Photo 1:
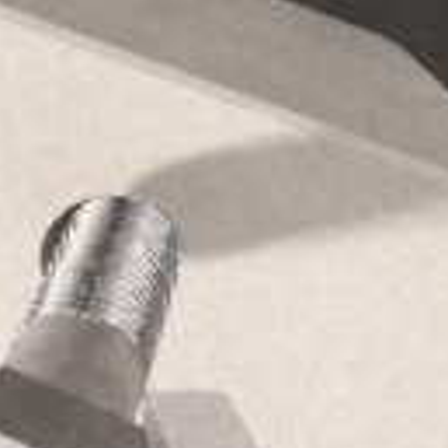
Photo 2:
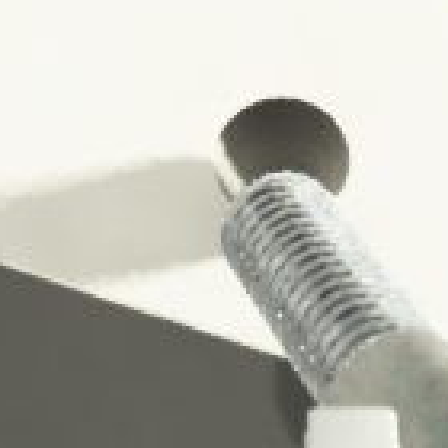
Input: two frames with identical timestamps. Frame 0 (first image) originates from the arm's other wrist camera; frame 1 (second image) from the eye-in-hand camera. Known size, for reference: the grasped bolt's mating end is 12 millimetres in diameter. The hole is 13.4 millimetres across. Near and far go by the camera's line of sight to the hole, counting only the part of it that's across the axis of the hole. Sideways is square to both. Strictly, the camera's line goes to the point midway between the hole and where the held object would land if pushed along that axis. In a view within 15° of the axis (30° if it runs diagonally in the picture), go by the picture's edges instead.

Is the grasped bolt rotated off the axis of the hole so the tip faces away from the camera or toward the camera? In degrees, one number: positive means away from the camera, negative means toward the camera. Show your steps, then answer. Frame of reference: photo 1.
Tip at [122, 246]
30 mm back along its center line: [75, 373]
If it were straight, that would be at [191, 400]
The difference has a component of 57.7 px toward the camera
At about 10.35 px/mm, that's 57.7 / 10.35 = 5.6 mm
Its back end leans asin(5.6 / 30) = 11° that way, so its tip points away from the camera
=> +11
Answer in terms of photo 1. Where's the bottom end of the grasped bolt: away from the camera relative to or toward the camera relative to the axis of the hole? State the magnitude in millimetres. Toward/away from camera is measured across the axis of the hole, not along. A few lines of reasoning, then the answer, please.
Photo 1: tip at [122, 246], hole at [103, 255]
Photo 2: tip at [277, 225], hole at [281, 161]
Let g be the gap along the axis, d the offset away from photo 1's camera, and s the offset to the right in photo 1
s ≈ 2.1 mm
In photo 1 it looks -0.1 mm out along the axis: 0.46 g + 0.89 d - 0.01 s = -0.1
In photo 2 it looks 6.2 mm out along the axis: 0.38 g - 0.83 d + 0.4 s = 6.2
Solving: g = 6.5 mm, d = -3.5 mm
=> 3.5 mm toward
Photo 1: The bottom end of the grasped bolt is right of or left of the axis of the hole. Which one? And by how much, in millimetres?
2.1 mm right
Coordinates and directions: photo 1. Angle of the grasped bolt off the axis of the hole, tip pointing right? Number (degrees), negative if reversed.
+15
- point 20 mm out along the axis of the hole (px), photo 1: [142, 347]
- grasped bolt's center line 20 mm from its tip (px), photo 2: [350, 327]
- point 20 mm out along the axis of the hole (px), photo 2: [281, 246]
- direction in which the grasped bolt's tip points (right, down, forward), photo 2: [-0.32, -0.40, 0.86]
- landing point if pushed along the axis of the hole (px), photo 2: [277, 198]
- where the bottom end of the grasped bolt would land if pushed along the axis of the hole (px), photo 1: [110, 220]
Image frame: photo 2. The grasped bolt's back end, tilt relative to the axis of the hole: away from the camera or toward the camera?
away
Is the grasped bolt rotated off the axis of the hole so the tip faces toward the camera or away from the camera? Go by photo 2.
toward
